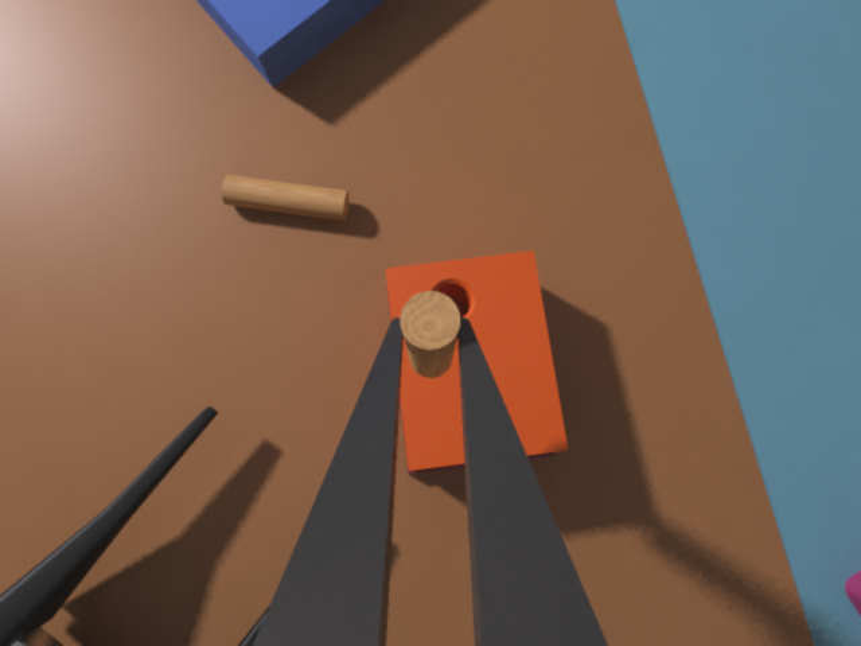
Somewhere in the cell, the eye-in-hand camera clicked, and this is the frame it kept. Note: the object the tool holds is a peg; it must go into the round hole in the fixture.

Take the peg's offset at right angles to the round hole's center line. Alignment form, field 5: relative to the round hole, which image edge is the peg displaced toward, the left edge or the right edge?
Left edge
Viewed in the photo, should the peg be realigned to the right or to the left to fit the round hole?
Right
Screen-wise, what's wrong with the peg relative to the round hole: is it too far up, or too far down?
It's too far down on the screen.
